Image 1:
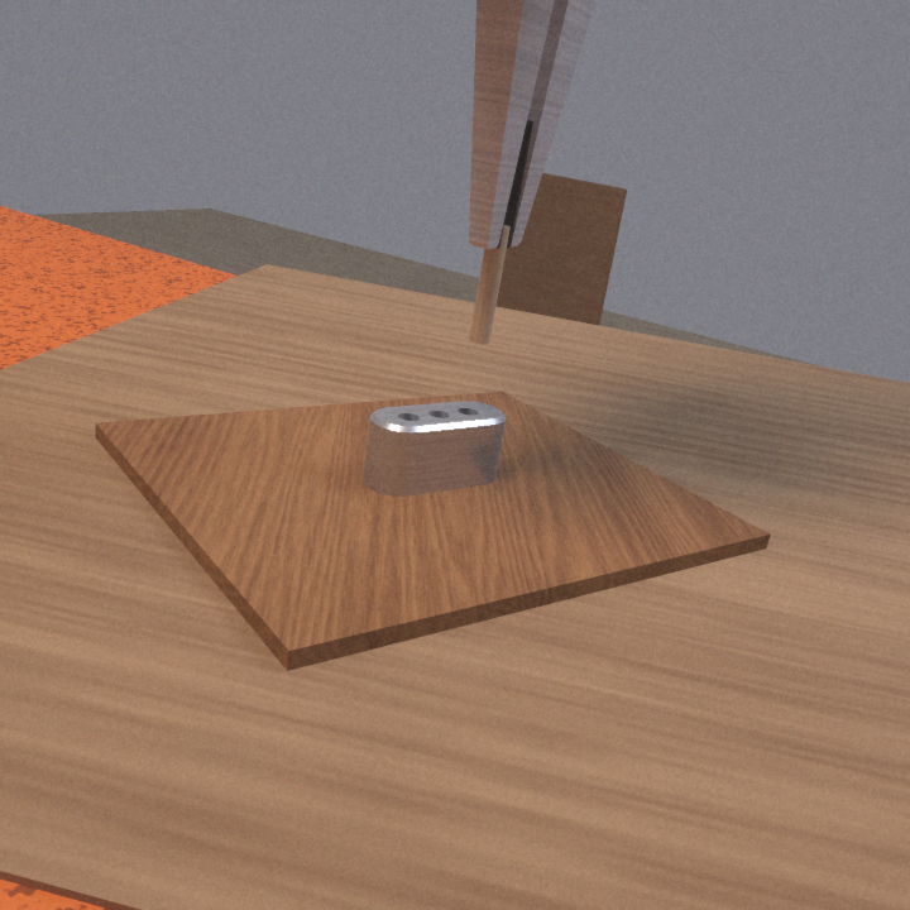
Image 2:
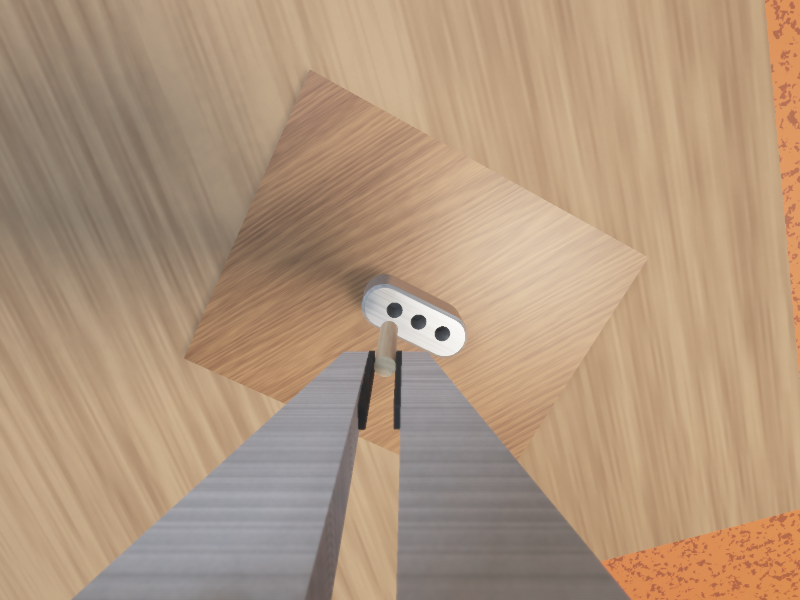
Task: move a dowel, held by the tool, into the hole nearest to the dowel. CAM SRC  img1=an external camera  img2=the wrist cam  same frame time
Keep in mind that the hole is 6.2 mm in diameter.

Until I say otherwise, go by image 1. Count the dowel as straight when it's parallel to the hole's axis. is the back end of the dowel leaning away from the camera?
yes
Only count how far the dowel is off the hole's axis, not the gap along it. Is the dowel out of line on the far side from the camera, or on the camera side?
On the far side from the camera, 2 mm.
